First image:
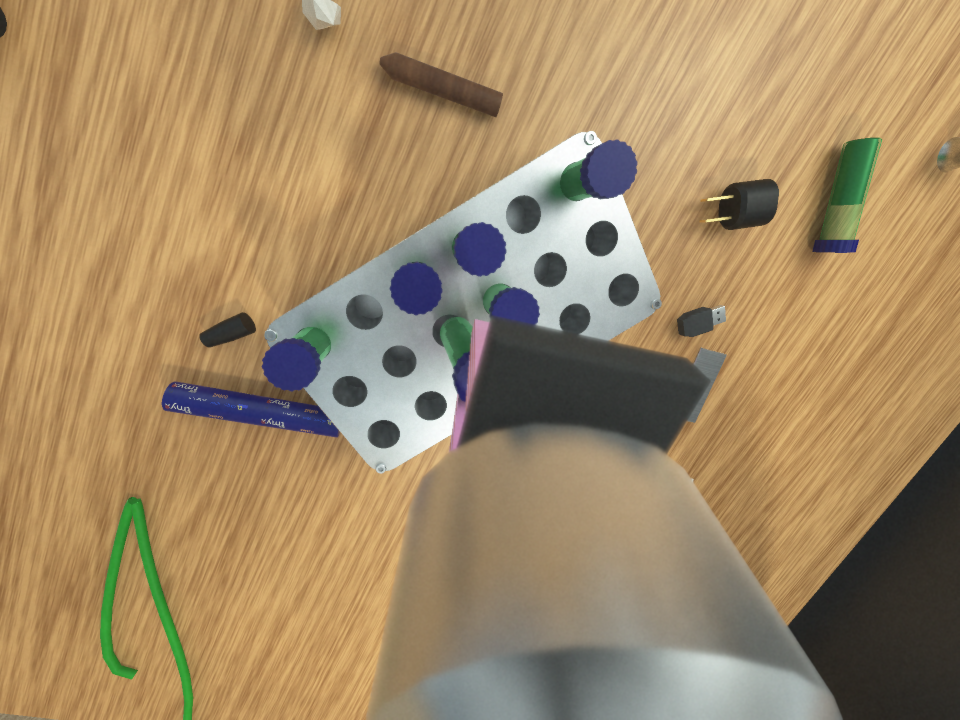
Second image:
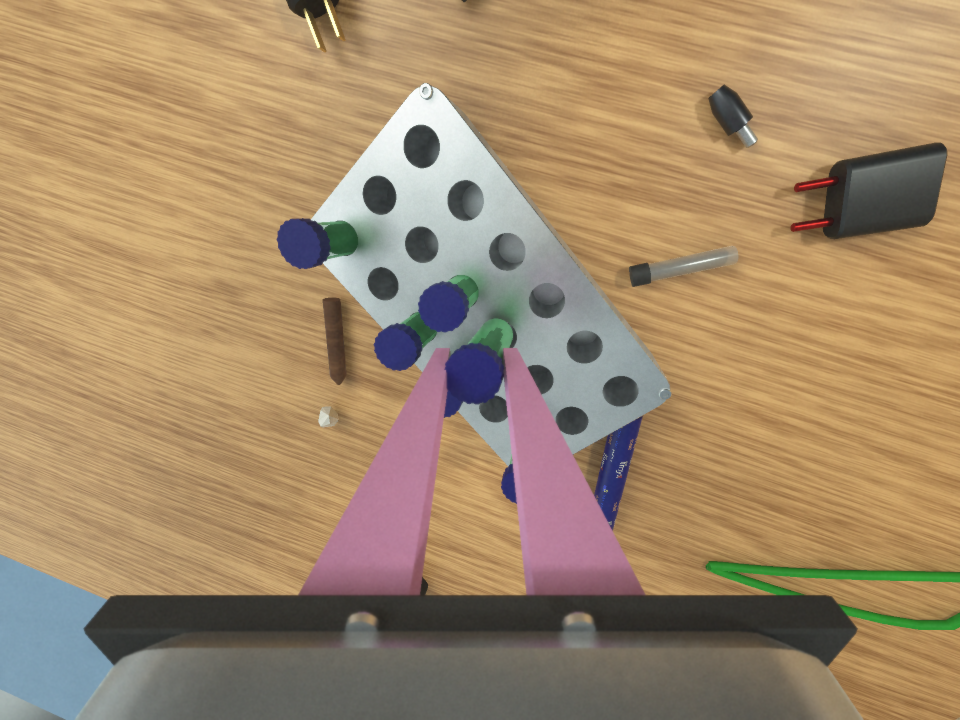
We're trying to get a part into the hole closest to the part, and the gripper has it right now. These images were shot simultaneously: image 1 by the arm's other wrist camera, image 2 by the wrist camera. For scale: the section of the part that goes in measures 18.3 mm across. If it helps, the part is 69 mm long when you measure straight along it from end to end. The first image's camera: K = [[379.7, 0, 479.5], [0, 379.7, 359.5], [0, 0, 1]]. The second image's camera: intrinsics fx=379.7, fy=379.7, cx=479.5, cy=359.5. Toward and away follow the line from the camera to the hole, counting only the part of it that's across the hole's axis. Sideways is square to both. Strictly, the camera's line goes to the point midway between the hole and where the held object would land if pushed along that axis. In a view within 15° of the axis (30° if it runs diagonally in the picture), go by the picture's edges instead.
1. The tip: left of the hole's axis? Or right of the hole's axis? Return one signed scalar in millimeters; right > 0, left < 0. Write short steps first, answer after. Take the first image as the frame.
Tip at (456, 332), hole at (449, 331)
Gap along the axis ≈ 5.7 mm
Pushed straight in, it lands at (455, 330)
Its miss has a component of 6.1 px right
Scale that way ≈ 1.77 px/mm
Offset = 6.1 / 1.77 = 3.4 mm
So: 3.4
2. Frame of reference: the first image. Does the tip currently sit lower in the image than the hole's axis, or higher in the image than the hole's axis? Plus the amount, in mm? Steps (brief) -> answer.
Tip at (456, 332), hole at (449, 331)
Gap along the axis ≈ 5.7 mm
Pushed straight in, it lands at (455, 330)
Its miss has a component of 0.9 px up in the image
Scale that way ≈ 1.73 px/mm
Offset = 0.9 / 1.73 = 0.5 mm
So: 0.5 mm higher
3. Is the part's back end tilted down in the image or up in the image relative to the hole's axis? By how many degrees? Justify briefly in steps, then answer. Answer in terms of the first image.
Tip at (456, 332)
30 mm back along its center line: (466, 349)
If it were straight, that would be at (462, 347)
The difference has a component of 2.5 px down in the image
At about 2.01 px/mm, that's 2.5 / 2.01 = 1.2 mm
Its back end leans asin(1.2 / 30) = 2° that way, so its tip points up in the image
So: 2 deg down
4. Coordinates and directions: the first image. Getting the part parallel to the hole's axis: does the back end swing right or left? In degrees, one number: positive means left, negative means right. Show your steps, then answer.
Tip at (456, 332)
30 mm back along its center line: (466, 349)
If it were straight, that would be at (462, 347)
The difference has a component of 4.1 px right
At about 2.08 px/mm, that's 4.1 / 2.08 = 2.0 mm
Its back end leans asin(2.0 / 30) = 4° that way, so its tip points left
So: 4
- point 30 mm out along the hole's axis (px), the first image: (453, 345)
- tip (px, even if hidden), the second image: (496, 334)
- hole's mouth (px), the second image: (500, 337)
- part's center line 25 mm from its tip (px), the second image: (489, 346)
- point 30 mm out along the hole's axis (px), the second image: (490, 355)
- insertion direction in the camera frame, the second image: [0.20, -0.36, 0.91]
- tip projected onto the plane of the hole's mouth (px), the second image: (498, 331)
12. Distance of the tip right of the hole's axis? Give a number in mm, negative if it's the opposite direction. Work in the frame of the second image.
-2.5
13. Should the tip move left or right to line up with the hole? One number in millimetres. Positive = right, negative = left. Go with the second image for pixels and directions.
2.5
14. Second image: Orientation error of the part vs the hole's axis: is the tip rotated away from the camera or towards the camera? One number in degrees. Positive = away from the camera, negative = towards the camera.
4
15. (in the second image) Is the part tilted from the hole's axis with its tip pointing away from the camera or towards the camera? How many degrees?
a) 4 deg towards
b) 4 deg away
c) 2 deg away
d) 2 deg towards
b
